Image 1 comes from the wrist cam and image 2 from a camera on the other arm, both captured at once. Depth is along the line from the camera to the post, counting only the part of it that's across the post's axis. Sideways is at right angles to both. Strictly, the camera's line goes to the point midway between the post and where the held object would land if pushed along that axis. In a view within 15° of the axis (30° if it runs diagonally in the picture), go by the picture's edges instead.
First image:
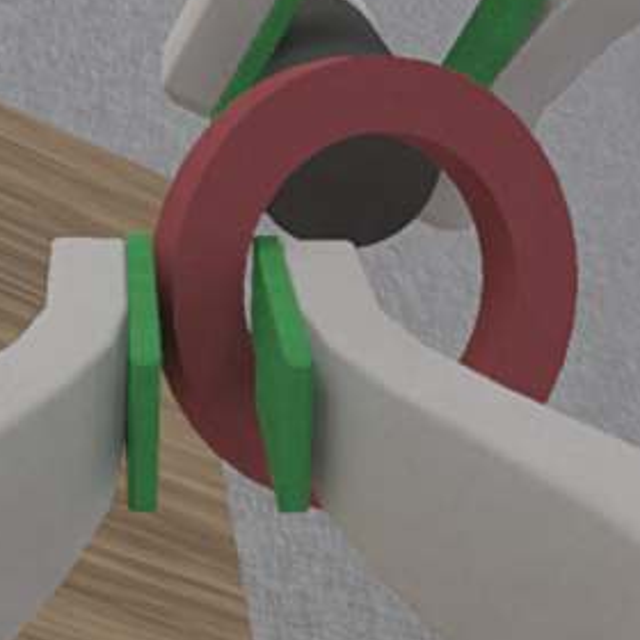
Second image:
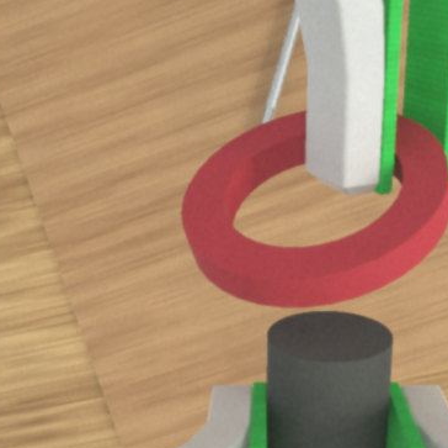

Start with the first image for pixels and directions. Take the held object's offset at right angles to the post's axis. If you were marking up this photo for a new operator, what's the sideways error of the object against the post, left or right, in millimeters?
Left, 3.9 mm
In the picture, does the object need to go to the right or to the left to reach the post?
It needs to go to the right.
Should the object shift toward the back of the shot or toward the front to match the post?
Toward the front
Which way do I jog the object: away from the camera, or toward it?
toward
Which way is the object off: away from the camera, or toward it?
away
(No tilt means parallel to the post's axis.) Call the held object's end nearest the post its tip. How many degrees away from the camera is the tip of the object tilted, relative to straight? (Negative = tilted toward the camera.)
4°
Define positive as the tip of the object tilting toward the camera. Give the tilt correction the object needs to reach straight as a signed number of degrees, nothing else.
4
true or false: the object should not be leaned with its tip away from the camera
true
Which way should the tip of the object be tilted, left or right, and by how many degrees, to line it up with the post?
Right, 25 degrees
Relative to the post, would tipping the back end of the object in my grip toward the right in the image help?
No
